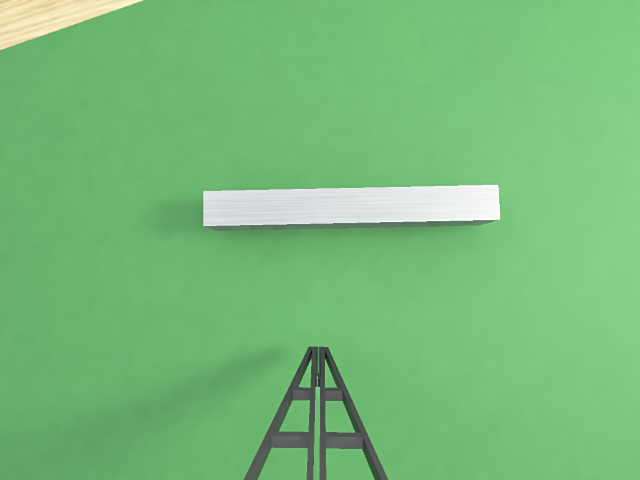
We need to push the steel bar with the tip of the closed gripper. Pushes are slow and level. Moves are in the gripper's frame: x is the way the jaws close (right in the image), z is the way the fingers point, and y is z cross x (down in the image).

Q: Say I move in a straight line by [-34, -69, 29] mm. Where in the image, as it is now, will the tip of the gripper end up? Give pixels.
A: [251, 193]

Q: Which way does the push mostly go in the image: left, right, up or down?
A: up

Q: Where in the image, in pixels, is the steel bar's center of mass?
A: [349, 209]

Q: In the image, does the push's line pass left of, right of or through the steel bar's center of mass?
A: Left of it

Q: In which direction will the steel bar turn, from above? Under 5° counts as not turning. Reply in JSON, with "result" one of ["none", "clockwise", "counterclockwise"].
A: {"result": "clockwise"}

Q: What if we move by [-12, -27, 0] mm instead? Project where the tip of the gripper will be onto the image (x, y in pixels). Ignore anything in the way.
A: [292, 298]

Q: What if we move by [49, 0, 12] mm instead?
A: [416, 338]

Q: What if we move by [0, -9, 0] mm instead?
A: [318, 333]

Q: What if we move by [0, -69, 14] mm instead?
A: [320, 200]

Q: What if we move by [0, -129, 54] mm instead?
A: [322, 64]
